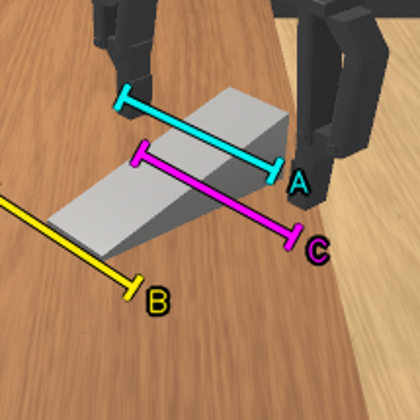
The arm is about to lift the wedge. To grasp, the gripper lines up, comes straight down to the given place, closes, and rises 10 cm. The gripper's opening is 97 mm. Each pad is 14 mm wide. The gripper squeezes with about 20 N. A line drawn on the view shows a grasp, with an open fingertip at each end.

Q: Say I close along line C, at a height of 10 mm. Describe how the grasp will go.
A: It's held firmly, and lifts cleanly.
